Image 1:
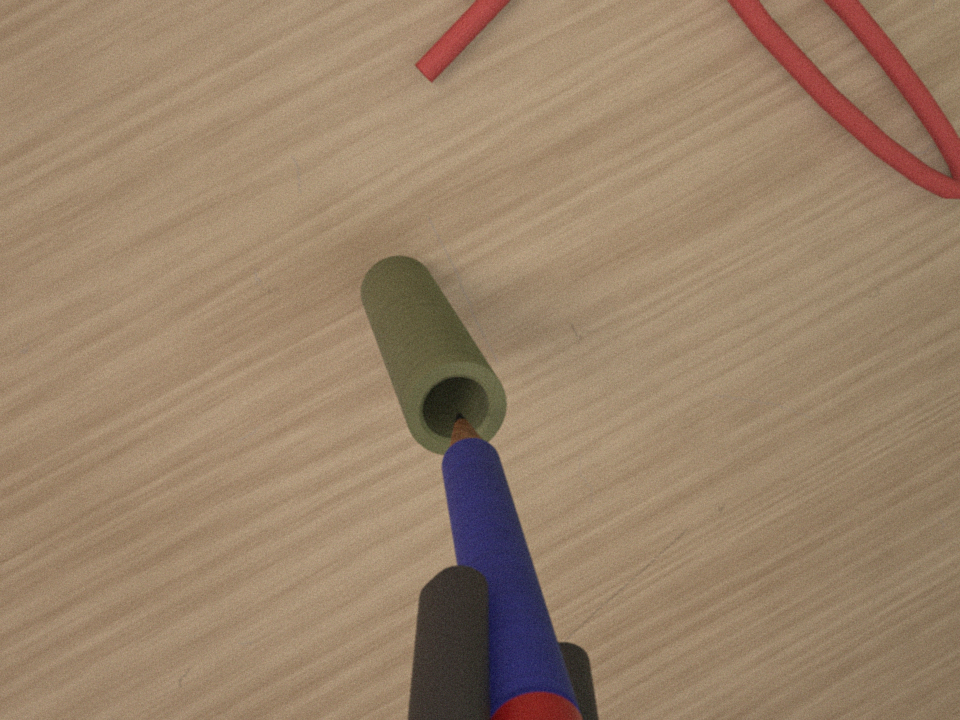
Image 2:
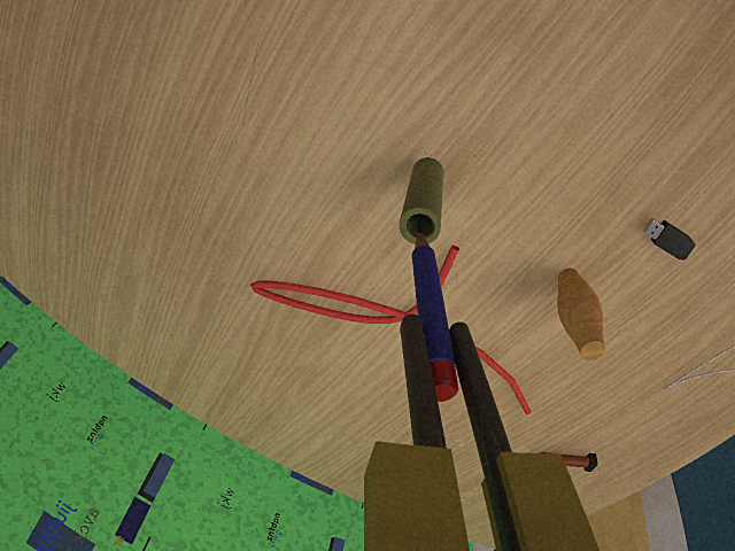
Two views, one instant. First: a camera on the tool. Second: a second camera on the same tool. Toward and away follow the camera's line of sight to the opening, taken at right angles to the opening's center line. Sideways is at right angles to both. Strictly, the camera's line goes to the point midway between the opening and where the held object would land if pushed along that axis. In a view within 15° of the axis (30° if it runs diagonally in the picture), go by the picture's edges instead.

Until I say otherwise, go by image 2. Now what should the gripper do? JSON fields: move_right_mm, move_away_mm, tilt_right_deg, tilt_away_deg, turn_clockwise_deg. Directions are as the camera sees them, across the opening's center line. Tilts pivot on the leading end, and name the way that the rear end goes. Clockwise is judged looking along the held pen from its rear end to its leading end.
{"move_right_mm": 0.0, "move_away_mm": 0.1, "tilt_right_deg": -9, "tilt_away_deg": 0, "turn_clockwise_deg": 0}
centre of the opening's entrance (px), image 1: (456, 409)
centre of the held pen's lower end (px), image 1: (459, 415)
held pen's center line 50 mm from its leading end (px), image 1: (488, 538)
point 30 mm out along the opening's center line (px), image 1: (493, 483)
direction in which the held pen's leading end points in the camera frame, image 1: [-0.11, -0.30, 0.95]
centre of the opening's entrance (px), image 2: (419, 226)
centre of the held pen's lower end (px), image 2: (419, 228)
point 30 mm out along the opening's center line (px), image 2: (414, 259)
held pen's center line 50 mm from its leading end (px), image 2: (428, 291)
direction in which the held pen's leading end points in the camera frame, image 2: [0.03, -0.57, 0.82]
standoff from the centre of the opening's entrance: 2.3 mm
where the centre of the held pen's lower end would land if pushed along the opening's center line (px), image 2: (419, 226)
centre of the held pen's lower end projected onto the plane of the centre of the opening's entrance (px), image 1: (456, 410)
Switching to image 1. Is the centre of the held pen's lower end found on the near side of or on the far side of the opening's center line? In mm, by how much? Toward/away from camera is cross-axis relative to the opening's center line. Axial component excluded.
far side, 0.1 mm
